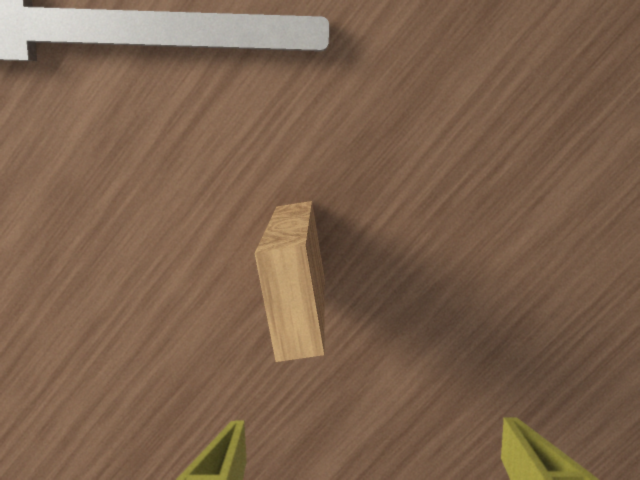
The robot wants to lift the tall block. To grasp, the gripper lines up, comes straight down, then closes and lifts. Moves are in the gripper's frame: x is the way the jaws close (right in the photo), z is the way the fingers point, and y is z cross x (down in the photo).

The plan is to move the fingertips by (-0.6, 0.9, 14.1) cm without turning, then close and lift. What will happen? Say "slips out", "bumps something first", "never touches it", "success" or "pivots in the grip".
bumps something first
